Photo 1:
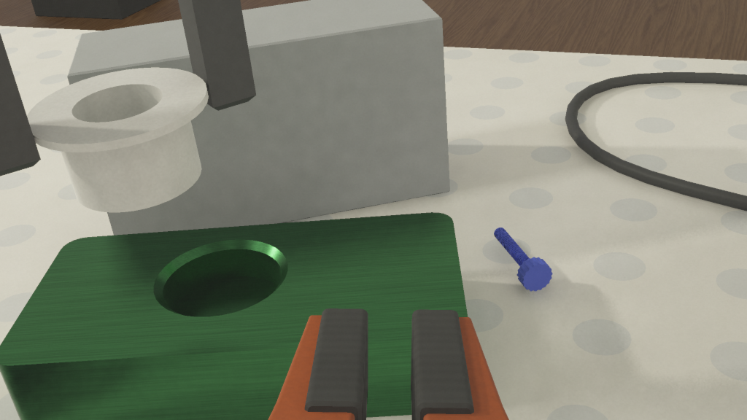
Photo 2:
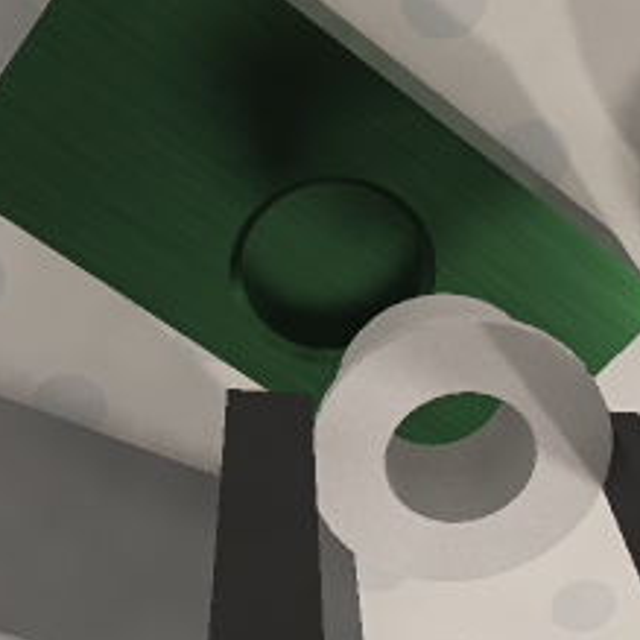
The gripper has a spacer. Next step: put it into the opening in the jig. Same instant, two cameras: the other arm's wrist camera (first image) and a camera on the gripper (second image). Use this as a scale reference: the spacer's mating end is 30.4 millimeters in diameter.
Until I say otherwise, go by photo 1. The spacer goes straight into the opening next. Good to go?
Not yet. Swing the spacer's rear end 2° away from the camera, pivoting on its leading end. Shift the spacer 14 mm right and 2 mm away from the camera. Then push it straight in.
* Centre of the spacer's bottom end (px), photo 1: [139, 178]
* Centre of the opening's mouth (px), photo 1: [221, 275]
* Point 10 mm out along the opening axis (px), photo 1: [214, 244]
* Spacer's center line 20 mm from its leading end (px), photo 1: [118, 104]
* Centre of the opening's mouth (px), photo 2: [332, 274]
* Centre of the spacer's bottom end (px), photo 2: [437, 386]
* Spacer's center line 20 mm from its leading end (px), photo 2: [459, 457]
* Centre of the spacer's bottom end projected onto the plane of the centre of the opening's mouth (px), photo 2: [412, 288]
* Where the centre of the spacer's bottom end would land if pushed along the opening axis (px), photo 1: [169, 292]
